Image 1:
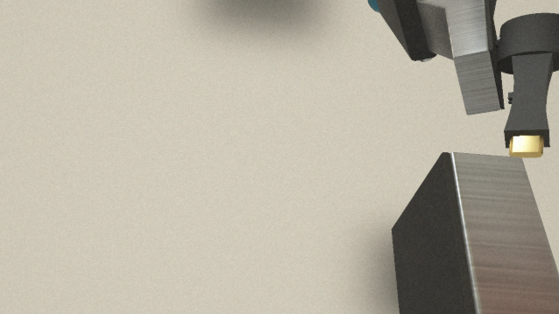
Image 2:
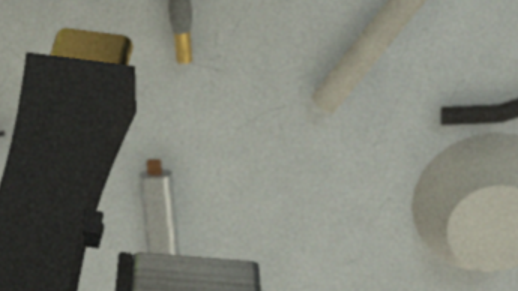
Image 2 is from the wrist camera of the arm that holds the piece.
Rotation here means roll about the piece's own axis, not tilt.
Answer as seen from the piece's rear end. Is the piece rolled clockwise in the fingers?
No

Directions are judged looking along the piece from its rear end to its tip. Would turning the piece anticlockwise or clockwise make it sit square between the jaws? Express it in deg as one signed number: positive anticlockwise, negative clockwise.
-3.3

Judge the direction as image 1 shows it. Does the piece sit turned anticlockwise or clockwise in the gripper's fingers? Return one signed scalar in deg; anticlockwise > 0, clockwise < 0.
-3.3

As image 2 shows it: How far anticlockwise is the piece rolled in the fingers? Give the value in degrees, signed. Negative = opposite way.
3.3

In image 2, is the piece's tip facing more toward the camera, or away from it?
Away
